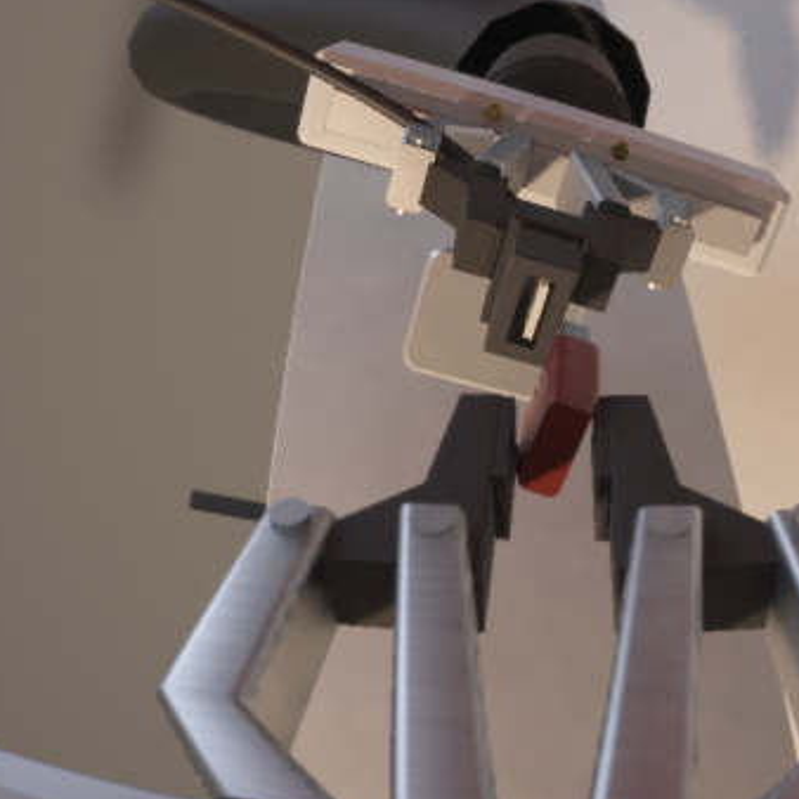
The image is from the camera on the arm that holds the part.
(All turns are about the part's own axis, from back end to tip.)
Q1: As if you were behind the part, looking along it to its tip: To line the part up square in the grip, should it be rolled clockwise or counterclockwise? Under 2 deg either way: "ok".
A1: counterclockwise
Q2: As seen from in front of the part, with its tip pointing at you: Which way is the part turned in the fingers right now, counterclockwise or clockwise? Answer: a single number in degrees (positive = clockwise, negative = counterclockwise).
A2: -19.9
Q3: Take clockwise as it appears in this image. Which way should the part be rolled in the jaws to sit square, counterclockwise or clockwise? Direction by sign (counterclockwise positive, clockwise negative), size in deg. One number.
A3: +19.9
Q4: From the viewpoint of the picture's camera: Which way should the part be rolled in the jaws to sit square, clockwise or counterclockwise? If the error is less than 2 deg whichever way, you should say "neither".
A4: counterclockwise
